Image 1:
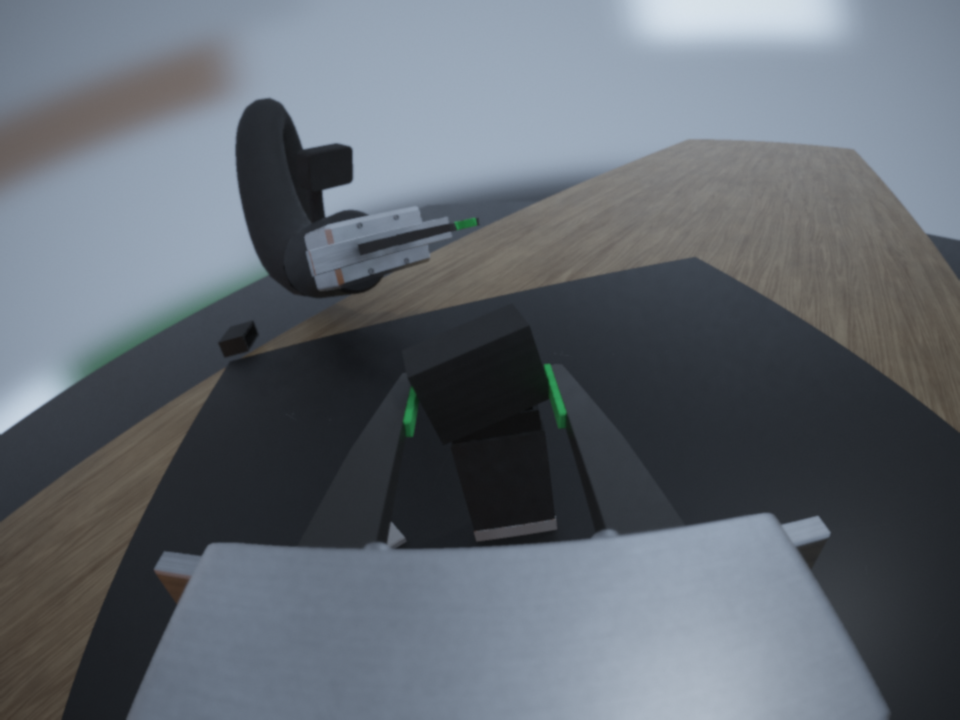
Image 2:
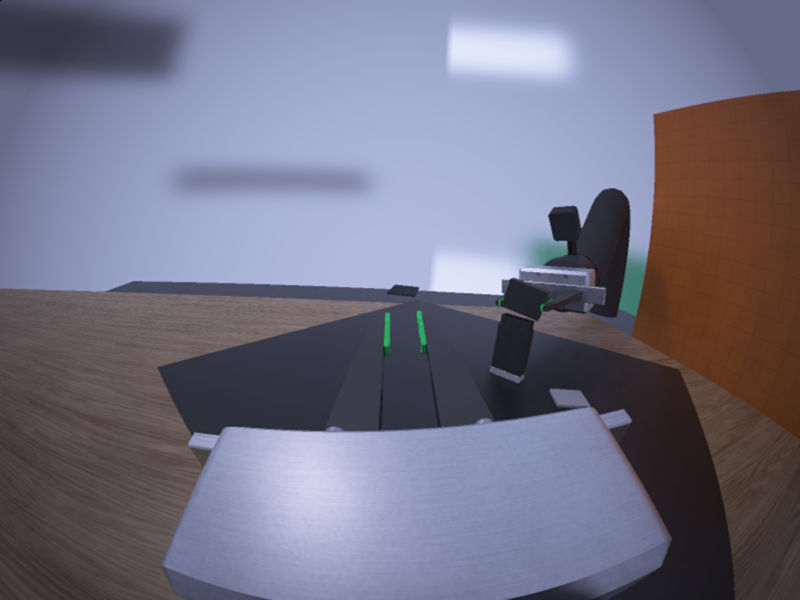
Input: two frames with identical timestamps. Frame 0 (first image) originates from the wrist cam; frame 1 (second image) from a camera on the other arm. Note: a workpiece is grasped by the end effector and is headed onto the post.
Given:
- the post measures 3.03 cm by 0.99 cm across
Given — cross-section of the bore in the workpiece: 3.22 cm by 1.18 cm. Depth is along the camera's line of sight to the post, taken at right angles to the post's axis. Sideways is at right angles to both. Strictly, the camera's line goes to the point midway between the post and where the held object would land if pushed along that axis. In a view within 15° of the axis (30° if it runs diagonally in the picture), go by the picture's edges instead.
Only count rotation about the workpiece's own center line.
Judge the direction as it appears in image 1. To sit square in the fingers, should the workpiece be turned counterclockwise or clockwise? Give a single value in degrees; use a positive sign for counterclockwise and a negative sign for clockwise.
-13
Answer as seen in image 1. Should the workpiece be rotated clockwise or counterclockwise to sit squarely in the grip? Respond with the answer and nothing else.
Clockwise
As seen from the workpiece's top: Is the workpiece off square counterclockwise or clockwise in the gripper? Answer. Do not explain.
Counterclockwise
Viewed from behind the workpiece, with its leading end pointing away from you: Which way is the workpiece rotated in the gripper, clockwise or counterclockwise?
Counterclockwise
